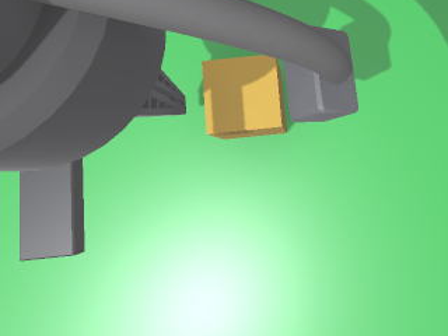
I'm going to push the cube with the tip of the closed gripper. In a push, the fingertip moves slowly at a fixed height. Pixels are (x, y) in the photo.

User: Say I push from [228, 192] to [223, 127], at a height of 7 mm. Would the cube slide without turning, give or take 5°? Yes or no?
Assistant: No
